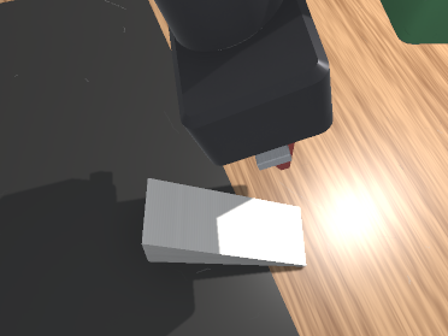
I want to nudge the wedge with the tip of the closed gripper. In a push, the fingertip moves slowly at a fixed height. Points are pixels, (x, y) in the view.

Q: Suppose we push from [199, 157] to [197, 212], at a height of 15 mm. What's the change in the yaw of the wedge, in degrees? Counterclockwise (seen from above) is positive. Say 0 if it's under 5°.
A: 20
